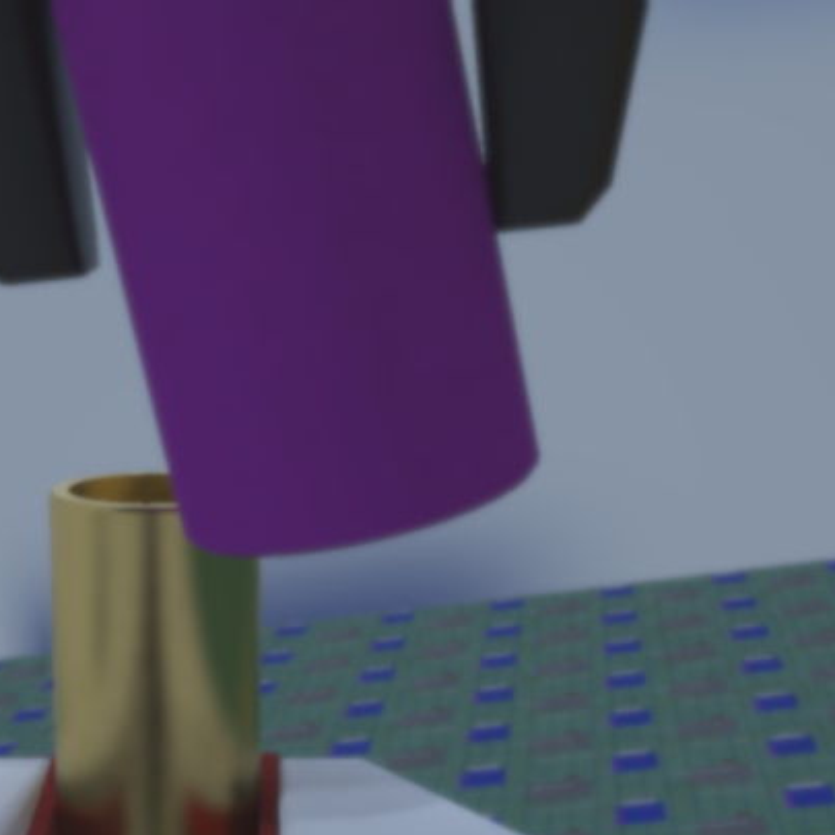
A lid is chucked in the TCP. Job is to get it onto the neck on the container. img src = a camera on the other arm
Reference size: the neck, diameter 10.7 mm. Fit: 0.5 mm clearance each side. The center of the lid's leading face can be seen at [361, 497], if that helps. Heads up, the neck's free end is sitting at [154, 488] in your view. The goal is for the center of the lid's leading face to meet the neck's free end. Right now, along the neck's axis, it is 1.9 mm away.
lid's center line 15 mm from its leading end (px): [286, 157]
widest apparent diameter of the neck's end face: 212 px
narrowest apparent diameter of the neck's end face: 38 px
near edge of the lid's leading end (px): [375, 544]
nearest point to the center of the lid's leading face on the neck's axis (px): [154, 451]
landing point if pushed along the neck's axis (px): [361, 539]
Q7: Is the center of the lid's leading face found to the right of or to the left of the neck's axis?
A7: right
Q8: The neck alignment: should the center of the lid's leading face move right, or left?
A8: left
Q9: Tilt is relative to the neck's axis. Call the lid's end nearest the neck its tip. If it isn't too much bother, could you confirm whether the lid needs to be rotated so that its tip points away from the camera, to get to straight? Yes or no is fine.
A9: No
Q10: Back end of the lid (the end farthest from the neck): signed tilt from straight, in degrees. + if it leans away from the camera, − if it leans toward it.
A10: -3°
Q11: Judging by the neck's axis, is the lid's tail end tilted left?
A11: yes
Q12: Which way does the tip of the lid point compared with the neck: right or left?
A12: Right
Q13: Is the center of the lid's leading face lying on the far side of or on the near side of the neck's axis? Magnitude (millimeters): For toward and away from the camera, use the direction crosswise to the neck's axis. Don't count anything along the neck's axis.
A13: 12.6 mm to the near side
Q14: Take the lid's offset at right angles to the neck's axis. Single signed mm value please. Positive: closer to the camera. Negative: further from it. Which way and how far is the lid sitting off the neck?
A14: 12.6
